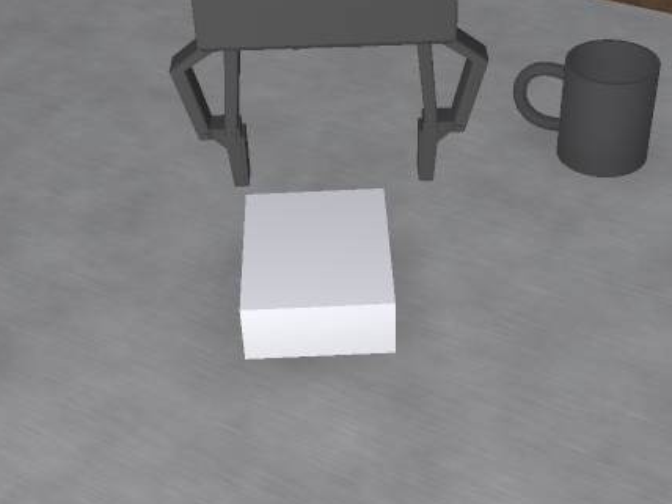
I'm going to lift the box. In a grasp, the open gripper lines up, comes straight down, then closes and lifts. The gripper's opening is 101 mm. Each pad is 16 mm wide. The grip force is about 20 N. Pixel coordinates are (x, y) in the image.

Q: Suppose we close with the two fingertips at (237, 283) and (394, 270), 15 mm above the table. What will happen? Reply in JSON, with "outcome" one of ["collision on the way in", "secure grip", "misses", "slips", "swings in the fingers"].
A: {"outcome": "secure grip"}
